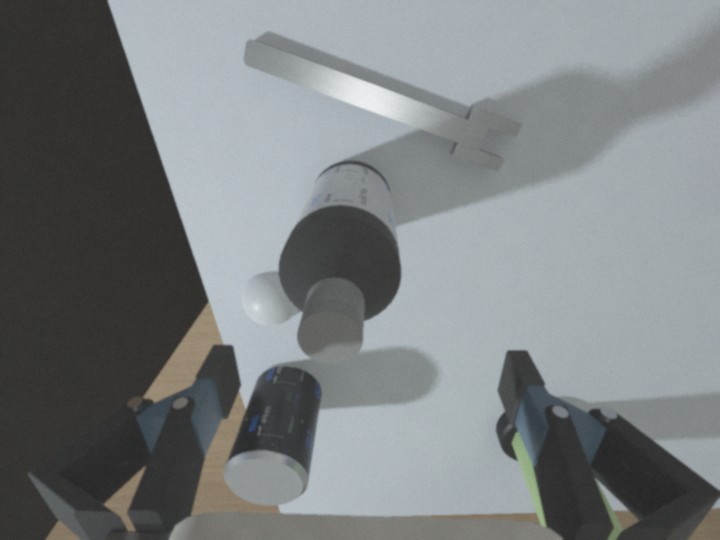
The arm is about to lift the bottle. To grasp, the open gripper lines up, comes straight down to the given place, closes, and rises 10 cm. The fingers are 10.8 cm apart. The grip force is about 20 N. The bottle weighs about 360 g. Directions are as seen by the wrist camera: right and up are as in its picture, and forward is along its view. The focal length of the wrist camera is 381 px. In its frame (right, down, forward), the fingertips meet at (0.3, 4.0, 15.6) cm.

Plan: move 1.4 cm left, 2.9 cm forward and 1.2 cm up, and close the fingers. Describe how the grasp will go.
It's held firmly, and lifts cleanly.

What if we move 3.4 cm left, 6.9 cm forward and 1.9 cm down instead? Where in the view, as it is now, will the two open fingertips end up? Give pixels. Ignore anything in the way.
(217, 369) and (399, 372)

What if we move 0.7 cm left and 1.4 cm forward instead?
(233, 358) and (474, 363)
